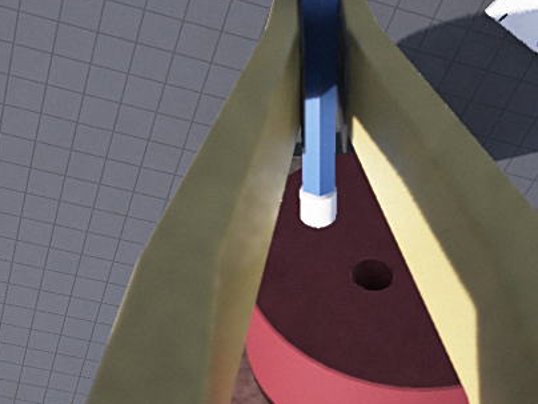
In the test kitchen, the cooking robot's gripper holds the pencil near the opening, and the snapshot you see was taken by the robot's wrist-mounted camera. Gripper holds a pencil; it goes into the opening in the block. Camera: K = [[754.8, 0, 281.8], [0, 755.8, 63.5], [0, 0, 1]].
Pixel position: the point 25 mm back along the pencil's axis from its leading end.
(318, 130)
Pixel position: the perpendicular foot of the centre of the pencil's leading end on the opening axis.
(375, 226)
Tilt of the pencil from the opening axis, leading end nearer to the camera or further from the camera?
Nearer
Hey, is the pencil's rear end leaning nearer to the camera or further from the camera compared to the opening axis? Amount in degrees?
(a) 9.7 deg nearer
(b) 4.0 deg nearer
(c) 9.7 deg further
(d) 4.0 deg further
d
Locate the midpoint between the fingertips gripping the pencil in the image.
(317, 36)
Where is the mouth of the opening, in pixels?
(372, 273)
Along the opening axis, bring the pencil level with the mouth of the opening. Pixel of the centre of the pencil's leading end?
(317, 265)
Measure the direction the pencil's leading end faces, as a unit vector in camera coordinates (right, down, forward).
[0.02, 0.88, 0.47]
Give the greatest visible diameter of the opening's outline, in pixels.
41
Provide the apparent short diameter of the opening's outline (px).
31
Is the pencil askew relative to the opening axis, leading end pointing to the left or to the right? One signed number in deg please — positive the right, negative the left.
0.7
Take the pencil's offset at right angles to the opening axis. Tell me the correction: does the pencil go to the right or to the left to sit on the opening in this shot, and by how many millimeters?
To the right, 13.7 millimeters
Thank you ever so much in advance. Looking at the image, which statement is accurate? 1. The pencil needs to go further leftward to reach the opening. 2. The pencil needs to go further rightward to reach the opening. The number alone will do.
2
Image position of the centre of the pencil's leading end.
(318, 218)
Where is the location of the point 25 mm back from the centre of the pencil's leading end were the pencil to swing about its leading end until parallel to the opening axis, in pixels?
(319, 135)
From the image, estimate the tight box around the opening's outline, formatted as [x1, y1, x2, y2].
[351, 258, 392, 289]
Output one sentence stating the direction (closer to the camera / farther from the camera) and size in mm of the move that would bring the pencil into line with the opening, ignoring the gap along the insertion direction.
Move it 1.5 mm closer to the camera.
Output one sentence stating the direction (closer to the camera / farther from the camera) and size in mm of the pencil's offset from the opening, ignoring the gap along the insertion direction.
The pencil is 1.5 mm farther from the camera.
